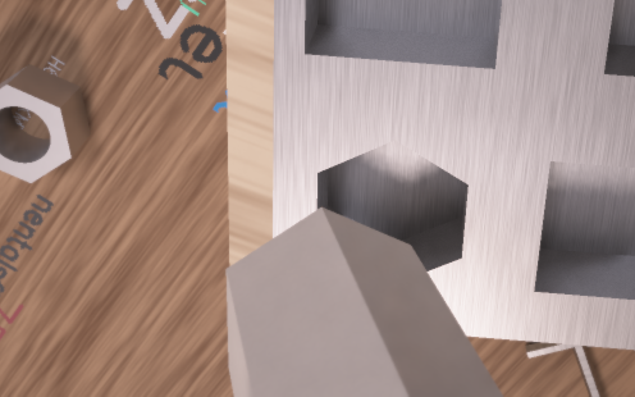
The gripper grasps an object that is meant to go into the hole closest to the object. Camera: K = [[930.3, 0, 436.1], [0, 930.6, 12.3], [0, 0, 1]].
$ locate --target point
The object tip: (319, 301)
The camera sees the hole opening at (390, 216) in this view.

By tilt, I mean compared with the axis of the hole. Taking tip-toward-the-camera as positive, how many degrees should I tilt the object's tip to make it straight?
10 degrees
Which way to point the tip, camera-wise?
Toward the camera.
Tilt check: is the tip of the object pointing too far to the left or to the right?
left
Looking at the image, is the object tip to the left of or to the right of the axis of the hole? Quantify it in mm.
10.7 mm left
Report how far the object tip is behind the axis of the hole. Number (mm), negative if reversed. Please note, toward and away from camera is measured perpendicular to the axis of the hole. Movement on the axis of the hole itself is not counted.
-11.6
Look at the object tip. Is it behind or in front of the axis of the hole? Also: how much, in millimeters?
11.6 mm in front
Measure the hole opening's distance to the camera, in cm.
22.3 cm
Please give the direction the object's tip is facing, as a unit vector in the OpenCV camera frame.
[-0.31, -0.24, 0.92]
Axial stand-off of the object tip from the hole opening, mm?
48.7 mm
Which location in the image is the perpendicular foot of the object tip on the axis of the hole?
(367, 362)
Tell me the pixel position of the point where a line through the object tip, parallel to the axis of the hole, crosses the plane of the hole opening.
(353, 164)
